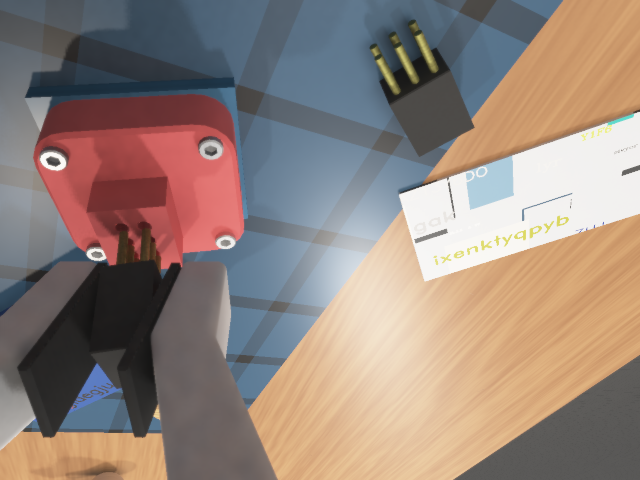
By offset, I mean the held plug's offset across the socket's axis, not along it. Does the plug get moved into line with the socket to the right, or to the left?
left

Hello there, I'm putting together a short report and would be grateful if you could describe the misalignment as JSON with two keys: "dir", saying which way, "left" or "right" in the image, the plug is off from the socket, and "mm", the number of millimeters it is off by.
{"dir": "right", "mm": 0.8}
